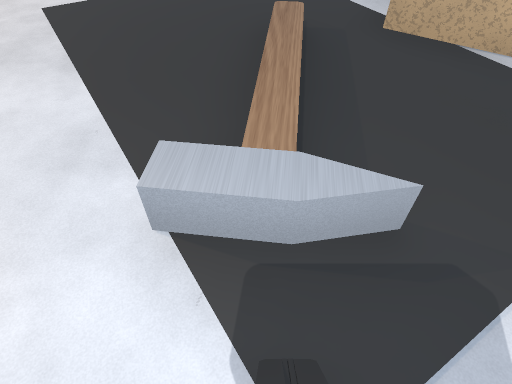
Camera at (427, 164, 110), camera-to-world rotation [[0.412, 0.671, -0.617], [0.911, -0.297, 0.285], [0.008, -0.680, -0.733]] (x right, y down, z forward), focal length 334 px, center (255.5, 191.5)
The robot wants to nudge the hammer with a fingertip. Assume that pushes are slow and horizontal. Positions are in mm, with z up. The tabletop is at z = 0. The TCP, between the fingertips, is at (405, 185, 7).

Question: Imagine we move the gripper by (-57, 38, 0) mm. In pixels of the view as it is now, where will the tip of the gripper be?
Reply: (304, 191)

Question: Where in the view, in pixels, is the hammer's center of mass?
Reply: (258, 174)

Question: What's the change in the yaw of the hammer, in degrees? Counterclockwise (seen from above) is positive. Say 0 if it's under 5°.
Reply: 21
